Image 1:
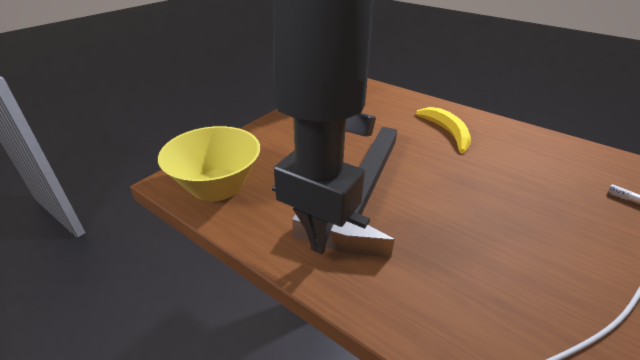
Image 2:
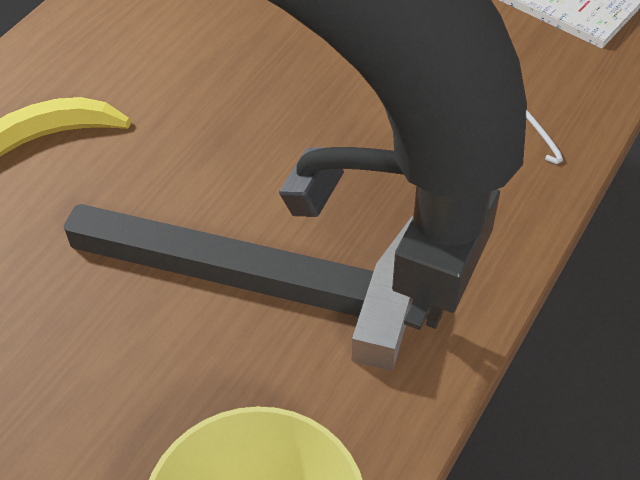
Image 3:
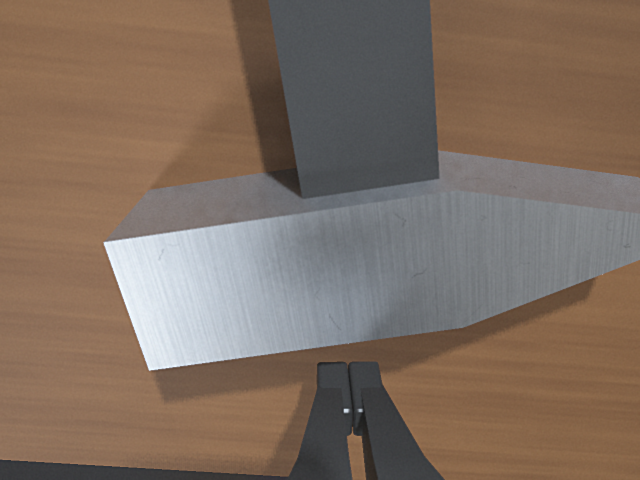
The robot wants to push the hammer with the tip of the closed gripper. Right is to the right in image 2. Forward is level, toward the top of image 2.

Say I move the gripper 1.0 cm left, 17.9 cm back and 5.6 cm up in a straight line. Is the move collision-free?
Yes.
